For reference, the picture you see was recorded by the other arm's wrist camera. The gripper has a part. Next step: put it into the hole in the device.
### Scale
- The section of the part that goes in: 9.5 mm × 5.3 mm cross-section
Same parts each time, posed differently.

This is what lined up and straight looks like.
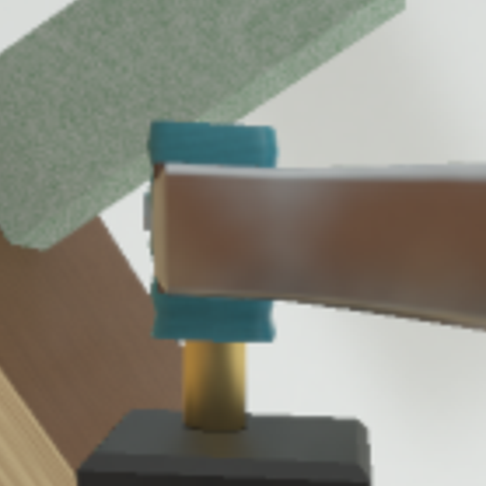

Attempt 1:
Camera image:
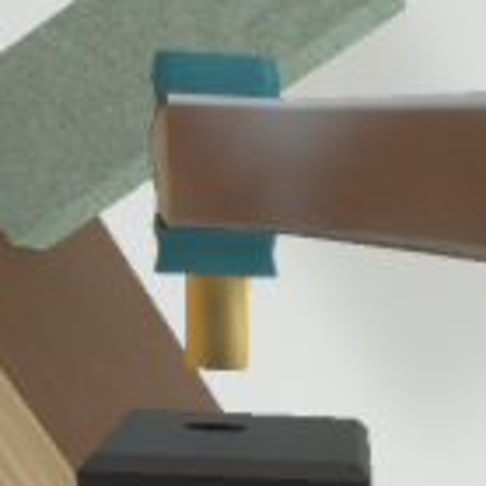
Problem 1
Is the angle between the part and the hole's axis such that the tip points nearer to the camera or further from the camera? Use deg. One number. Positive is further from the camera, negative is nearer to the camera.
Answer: -2

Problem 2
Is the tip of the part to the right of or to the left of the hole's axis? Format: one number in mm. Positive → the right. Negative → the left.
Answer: +0.2

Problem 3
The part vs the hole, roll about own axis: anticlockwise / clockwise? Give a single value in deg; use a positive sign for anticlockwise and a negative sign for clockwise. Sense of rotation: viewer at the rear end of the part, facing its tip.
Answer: +3

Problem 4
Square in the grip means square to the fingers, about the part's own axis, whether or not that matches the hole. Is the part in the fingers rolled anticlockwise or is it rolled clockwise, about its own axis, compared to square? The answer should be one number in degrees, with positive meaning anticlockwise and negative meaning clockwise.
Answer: +3
